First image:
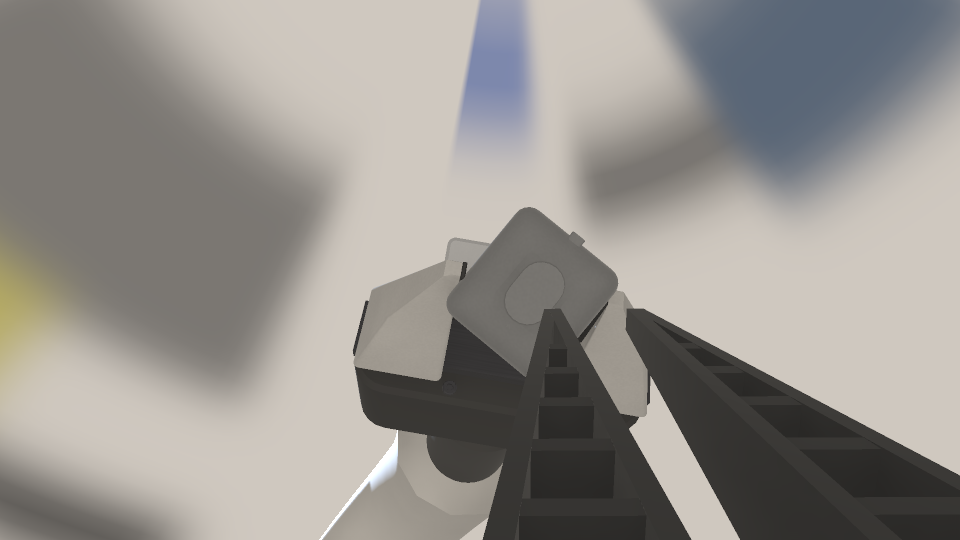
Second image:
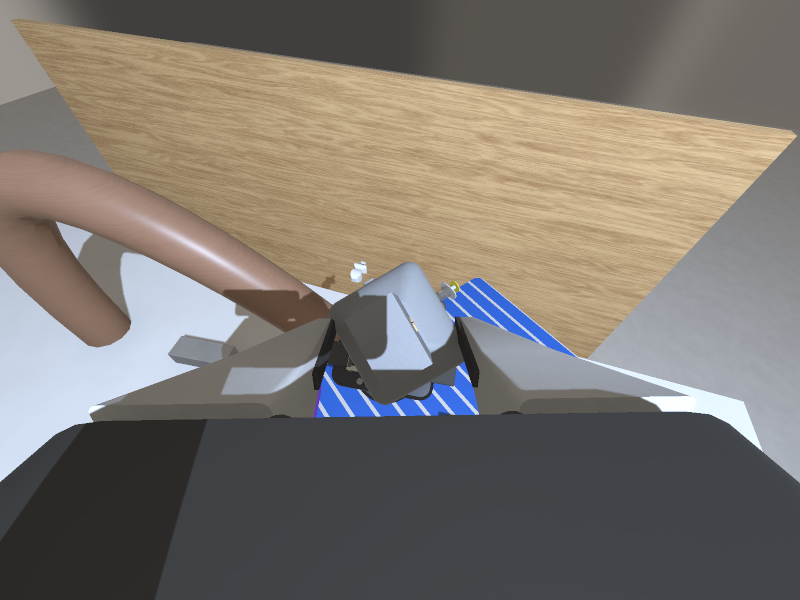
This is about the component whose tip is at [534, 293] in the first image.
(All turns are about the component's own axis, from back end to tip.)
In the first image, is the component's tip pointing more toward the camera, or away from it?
Toward

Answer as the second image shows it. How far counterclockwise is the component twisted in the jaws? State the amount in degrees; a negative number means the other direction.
29

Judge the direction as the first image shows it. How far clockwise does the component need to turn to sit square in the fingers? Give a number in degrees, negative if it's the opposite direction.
-29
